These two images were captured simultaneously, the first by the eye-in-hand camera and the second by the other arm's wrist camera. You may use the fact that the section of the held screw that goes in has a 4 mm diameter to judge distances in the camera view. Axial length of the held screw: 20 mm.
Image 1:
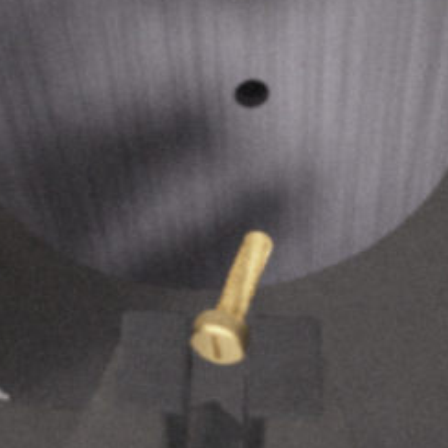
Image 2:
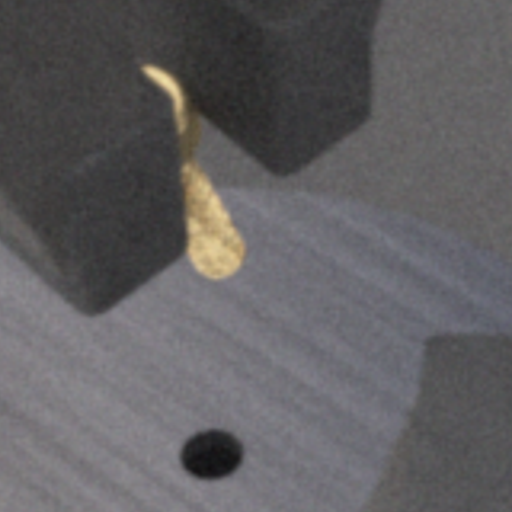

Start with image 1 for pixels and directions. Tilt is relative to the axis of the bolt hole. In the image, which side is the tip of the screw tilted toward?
Right
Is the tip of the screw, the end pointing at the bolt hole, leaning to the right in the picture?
Yes
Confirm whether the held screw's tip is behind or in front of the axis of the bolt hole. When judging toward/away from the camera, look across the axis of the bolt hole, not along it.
Behind
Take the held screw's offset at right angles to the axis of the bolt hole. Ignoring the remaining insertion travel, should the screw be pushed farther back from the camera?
No.
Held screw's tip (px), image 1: (258, 241)
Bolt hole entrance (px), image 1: (251, 93)
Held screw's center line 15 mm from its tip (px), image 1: (227, 320)
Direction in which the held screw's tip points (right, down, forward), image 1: [0.36, -0.77, 0.52]
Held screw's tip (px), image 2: (221, 255)
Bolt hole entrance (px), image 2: (212, 454)
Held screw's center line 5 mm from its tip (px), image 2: (200, 222)
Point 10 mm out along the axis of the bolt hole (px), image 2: (200, 383)
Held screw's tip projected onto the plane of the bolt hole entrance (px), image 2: (250, 474)
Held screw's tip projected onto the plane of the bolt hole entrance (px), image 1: (256, 113)
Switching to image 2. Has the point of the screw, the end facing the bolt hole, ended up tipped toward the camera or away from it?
Away from it
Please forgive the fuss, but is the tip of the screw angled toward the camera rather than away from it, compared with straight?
No
